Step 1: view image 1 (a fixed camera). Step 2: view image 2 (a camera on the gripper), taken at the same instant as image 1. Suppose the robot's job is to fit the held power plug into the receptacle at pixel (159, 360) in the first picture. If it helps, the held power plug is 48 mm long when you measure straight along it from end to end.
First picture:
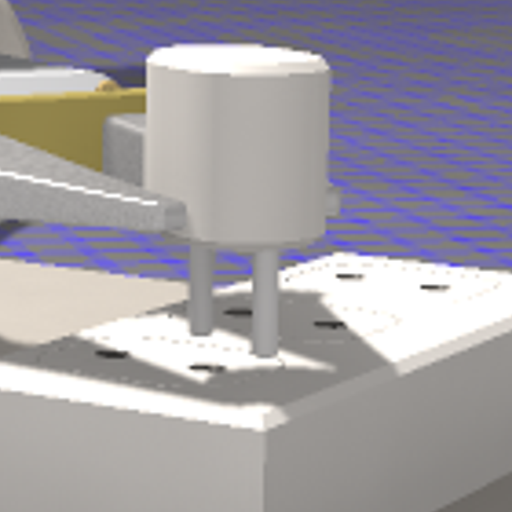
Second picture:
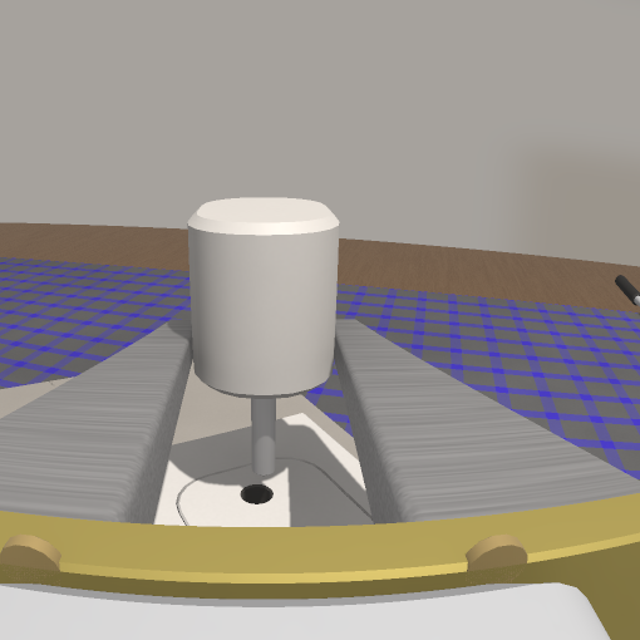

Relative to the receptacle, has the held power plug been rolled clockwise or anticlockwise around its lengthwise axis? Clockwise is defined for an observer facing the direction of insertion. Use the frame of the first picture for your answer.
clockwise
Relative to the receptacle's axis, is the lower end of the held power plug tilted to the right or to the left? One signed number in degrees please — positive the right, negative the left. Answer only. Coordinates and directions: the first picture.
0
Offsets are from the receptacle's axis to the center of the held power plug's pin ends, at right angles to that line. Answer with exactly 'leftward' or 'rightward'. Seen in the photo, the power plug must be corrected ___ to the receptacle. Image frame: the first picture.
leftward
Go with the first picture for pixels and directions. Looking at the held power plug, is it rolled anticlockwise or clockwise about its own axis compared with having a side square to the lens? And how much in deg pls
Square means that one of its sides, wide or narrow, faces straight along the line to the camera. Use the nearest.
34 deg anticlockwise
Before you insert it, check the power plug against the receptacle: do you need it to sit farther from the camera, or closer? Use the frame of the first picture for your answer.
Farther
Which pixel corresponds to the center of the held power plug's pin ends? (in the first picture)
(231, 345)
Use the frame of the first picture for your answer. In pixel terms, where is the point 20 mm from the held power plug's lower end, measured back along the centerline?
(234, 225)
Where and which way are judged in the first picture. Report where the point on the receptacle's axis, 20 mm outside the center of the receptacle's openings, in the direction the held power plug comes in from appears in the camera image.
(161, 245)
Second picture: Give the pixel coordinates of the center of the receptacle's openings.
(279, 522)
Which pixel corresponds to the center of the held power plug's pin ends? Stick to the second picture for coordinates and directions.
(263, 443)
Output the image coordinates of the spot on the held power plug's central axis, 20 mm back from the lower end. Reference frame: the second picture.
(263, 354)
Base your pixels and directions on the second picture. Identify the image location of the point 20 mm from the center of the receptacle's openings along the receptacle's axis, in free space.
(281, 430)
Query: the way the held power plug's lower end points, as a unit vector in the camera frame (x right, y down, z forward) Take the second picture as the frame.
[0.00, 0.95, 0.31]
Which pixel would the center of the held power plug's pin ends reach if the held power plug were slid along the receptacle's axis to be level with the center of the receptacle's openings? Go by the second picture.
(263, 466)
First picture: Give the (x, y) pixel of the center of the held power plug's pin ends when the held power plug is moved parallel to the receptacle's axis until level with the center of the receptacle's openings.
(231, 379)
